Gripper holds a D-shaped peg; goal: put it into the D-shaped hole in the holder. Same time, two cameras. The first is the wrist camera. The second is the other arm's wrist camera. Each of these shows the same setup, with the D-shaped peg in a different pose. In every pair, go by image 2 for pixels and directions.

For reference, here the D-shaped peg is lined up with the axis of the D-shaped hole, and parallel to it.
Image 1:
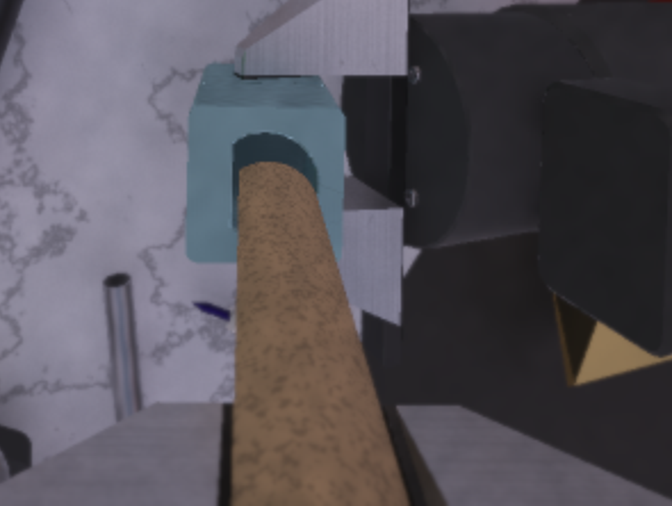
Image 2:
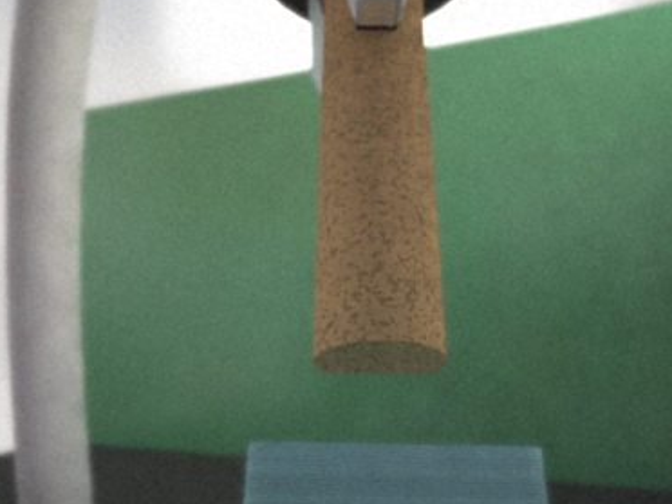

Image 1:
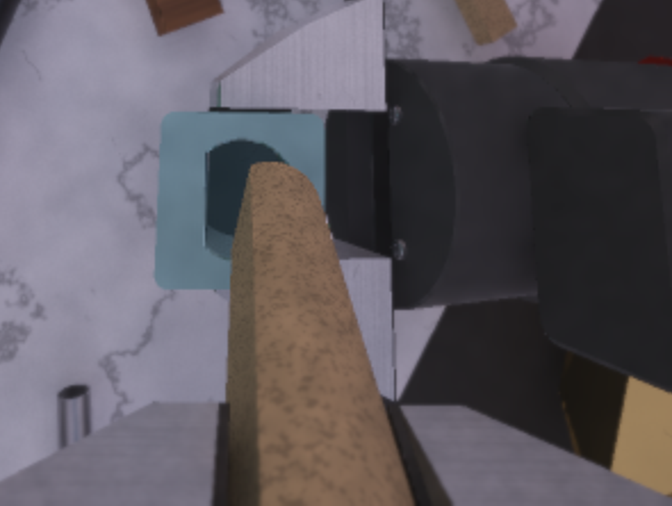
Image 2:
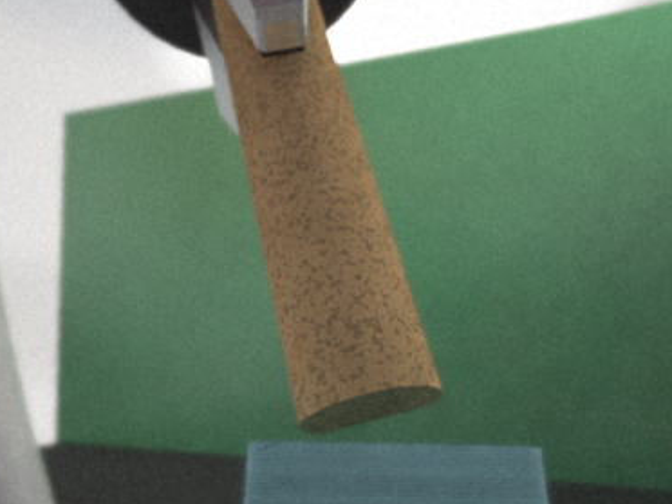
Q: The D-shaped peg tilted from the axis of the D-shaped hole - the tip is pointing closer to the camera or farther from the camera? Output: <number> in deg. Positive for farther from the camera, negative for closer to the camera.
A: 0
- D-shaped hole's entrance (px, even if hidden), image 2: (381, 463)
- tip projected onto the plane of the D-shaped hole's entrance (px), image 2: (371, 458)
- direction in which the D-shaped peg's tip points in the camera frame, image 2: [0.22, 0.90, -0.38]

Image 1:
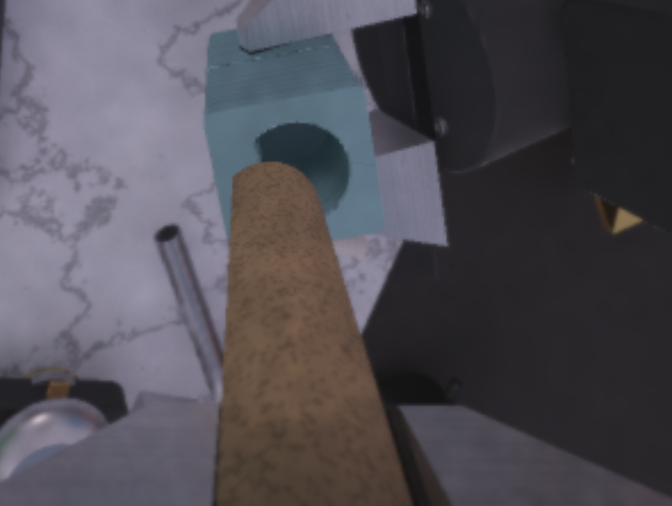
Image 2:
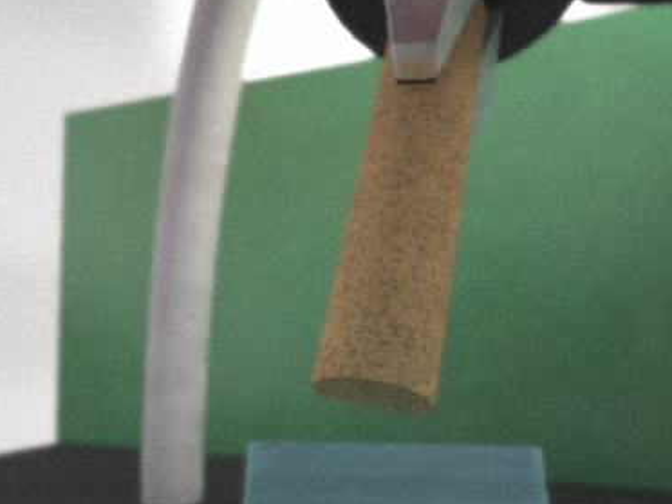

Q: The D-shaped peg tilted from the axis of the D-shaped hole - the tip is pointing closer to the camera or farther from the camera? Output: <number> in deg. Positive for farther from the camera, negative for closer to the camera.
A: -1
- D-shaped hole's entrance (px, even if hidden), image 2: (381, 463)
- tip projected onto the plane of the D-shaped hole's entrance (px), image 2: (372, 469)
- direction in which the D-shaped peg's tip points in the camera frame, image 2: [-0.20, 0.91, -0.35]

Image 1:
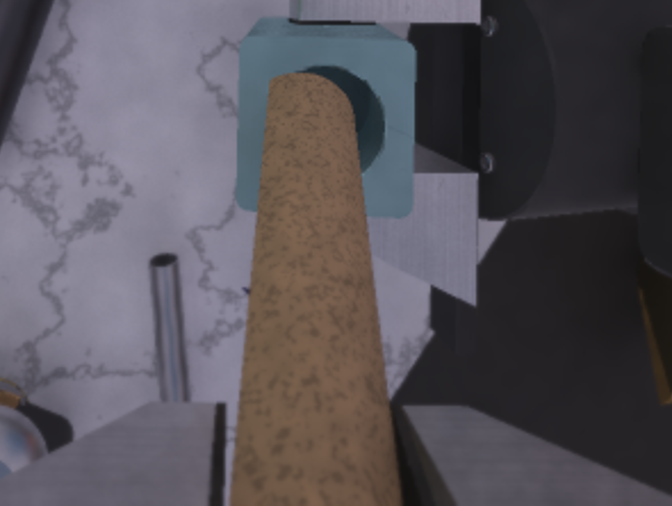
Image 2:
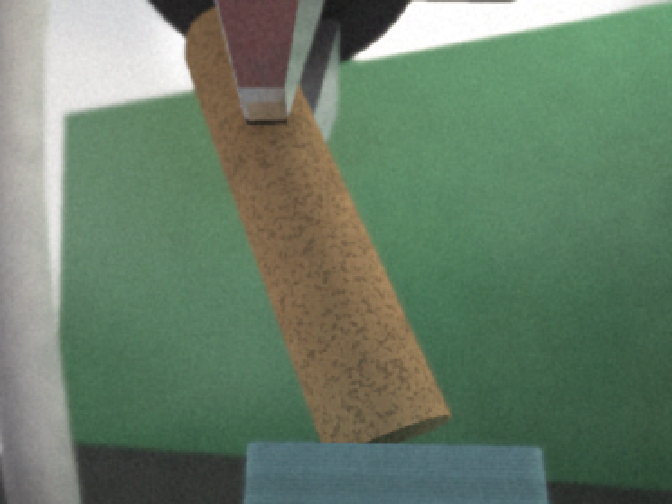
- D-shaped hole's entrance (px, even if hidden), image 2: (381, 463)
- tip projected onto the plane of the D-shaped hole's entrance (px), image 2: (391, 468)
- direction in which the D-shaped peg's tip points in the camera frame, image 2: [0.34, 0.88, -0.34]
